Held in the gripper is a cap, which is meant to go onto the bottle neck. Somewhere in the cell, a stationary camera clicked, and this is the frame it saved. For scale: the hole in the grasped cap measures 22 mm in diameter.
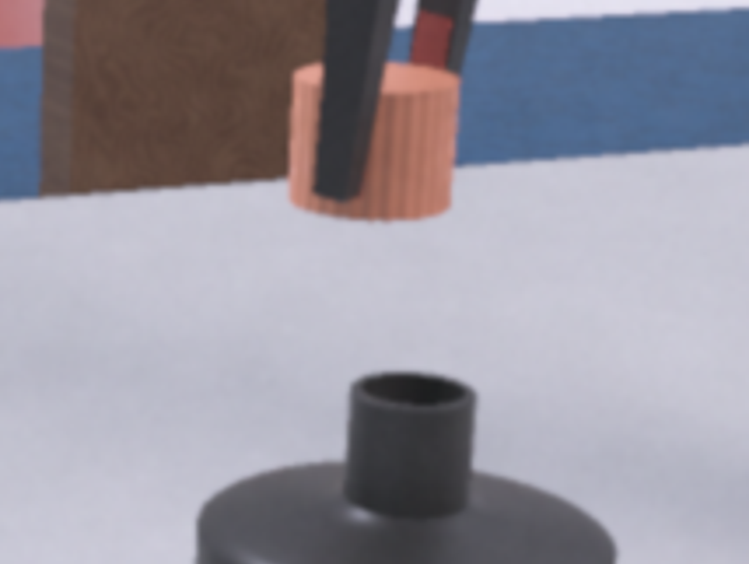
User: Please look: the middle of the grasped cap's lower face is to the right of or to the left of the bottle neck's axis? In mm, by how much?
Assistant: 9 mm left
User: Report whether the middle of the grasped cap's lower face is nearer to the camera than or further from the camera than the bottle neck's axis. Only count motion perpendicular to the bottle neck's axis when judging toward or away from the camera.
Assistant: further
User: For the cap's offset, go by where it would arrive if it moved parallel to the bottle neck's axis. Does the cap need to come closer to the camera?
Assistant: Yes.
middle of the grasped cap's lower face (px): [369, 202]
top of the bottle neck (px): [413, 389]
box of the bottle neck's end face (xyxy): [352, 371, 474, 408]
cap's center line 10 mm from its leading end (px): [372, 146]
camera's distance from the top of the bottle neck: 41.1 cm
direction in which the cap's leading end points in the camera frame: [-0.01, 0.96, 0.29]
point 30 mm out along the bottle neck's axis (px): [425, 213]
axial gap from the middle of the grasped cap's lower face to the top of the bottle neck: 24 mm
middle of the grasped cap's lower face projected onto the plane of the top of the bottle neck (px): [360, 336]
